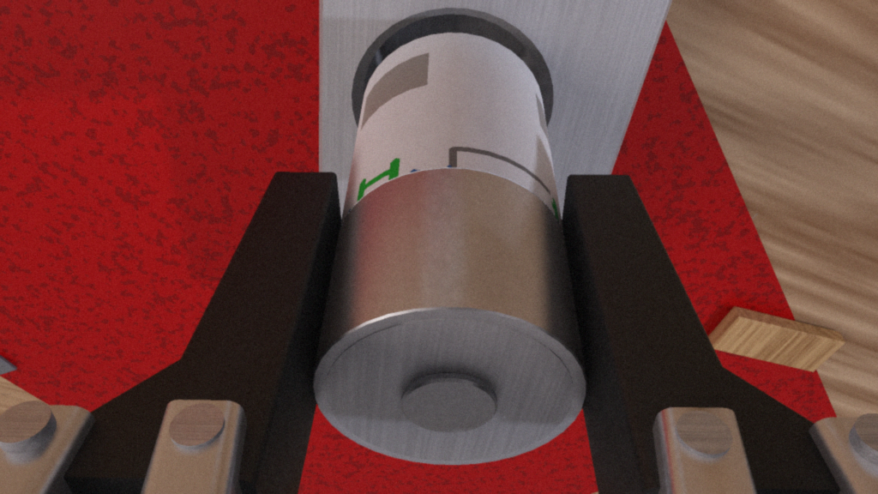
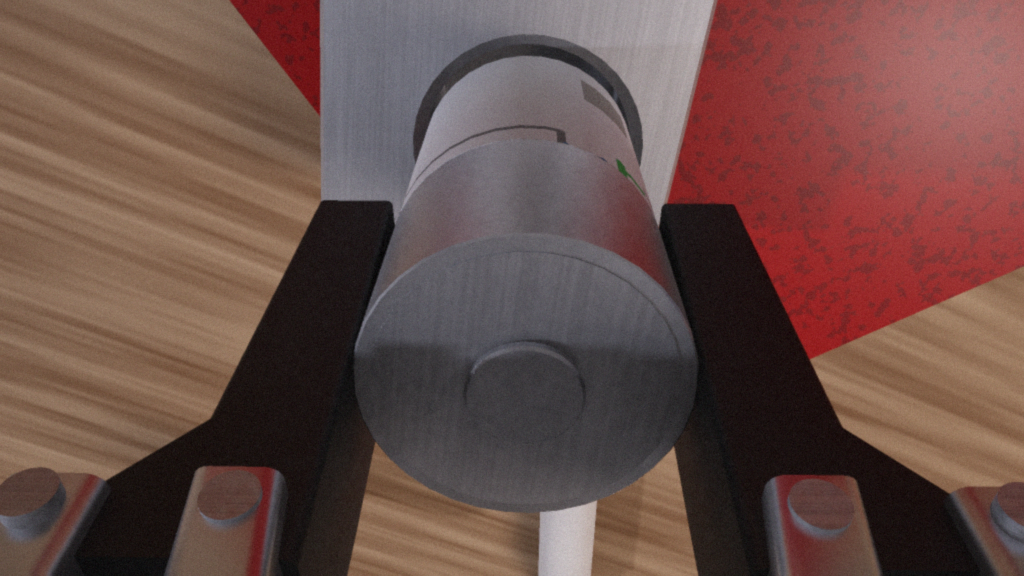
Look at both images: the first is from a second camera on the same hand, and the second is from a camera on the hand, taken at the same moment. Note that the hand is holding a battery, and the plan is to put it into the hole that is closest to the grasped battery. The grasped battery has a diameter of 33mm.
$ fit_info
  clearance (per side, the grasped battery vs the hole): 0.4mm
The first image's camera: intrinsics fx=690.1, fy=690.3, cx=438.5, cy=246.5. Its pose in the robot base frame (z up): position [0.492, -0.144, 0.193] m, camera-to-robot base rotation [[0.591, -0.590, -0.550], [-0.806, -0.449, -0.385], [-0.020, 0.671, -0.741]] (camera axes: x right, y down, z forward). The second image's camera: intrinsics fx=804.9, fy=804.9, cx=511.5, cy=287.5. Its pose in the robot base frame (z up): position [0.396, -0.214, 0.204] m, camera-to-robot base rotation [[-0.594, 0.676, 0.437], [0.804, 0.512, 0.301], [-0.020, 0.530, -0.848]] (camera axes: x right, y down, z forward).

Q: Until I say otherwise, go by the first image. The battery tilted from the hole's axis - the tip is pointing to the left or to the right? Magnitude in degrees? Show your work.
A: Tip at [452, 115]
50 mm back along its center line: [449, 327]
If it were straight, that would be at [450, 319]
The difference has a component of 0.2 px to the left
At about 7.64 px/mm, that's 0.2 / 7.64 = 0.0 mm
Its back end leans asin(0.0 / 50) = 0° that way
Final answer: 0°
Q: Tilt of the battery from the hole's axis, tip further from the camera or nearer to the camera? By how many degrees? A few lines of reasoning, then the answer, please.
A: Tip at [452, 115]
50 mm back along its center line: [449, 327]
If it were straight, that would be at [450, 319]
The difference has a component of 8.9 px further from the camera
At about 5.09 px/mm, that's 8.9 / 5.09 = 1.7 mm
Its back end leans asin(1.7 / 50) = 2° that way, so its tip points nearer to the camera
Final answer: 2° nearer
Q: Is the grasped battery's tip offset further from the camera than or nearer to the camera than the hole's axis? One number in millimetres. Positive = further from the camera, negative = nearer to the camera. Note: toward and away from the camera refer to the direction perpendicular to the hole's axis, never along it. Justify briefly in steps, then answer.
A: The first image: tip at [452, 115], hole at [452, 105]
The second image: tip at [527, 158], hole at [527, 150]
Let g be the gap along the axis, d the offset away from the first image's camera, and s the offset to the right in the first image
s ≈ 0.1 mm
In the first image it looks 1.8 mm out along the axis: 0.51 g + 0.86 d = 1.8
In the second image it looks 1.3 mm out along the axis: 0.38 g - 0.93 d = 1.3
Solving: g = 3.5 mm, d = 0.0 mm
Final answer: 0.0
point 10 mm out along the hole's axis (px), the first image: [451, 135]
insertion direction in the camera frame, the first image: [0.02, -0.67, 0.74]
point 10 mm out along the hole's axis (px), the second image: [527, 175]
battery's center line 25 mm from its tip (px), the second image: [526, 226]
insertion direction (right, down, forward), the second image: [0.02, -0.53, 0.85]
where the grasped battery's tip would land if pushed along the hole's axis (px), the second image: [527, 150]
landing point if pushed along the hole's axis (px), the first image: [452, 105]
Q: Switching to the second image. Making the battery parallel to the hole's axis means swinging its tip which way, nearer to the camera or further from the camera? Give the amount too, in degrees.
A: 2° nearer
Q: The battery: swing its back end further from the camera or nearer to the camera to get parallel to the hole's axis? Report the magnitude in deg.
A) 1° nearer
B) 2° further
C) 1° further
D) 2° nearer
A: B
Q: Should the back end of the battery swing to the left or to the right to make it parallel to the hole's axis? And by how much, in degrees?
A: 0°
